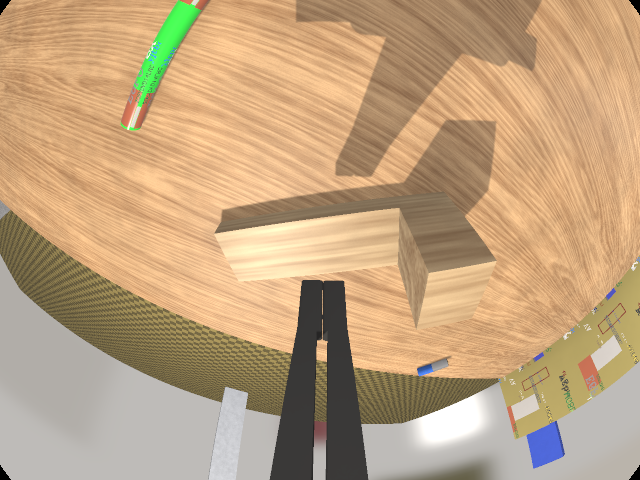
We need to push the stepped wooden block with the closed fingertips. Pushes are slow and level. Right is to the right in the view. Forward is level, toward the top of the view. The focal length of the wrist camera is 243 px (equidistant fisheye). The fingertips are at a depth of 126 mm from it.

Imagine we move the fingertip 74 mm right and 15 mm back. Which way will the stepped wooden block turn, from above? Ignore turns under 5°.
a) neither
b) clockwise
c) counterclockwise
a
